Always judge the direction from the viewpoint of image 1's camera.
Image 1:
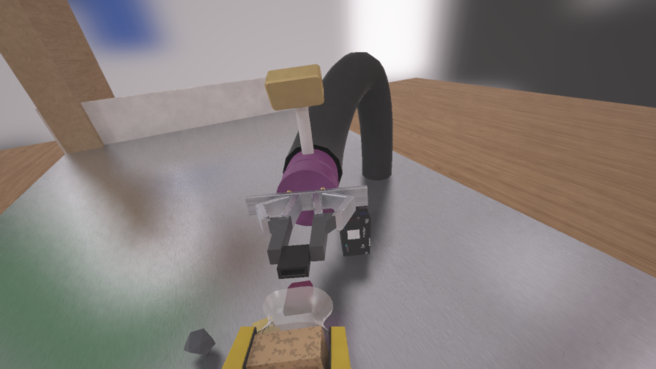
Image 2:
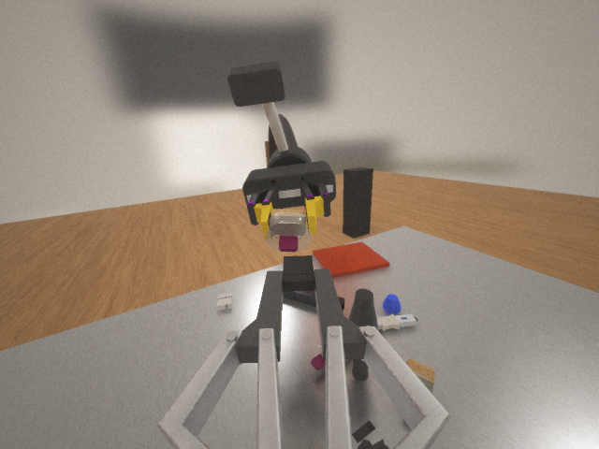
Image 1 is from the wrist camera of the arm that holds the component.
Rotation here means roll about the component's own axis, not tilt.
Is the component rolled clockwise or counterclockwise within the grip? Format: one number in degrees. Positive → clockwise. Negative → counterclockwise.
-10.5
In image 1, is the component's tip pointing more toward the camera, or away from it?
Away
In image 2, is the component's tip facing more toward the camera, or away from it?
Toward
